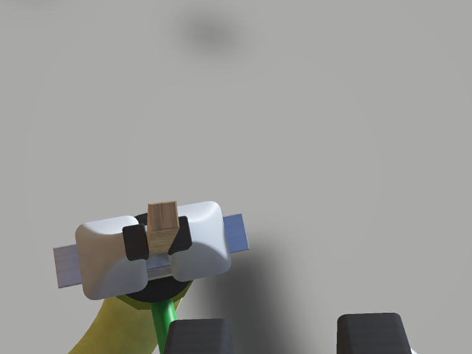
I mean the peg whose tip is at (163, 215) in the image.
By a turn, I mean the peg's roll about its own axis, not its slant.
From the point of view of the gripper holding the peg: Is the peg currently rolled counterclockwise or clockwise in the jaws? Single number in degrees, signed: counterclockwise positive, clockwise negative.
4

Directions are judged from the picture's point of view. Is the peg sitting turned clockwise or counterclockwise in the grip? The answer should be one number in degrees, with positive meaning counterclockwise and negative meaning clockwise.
-4
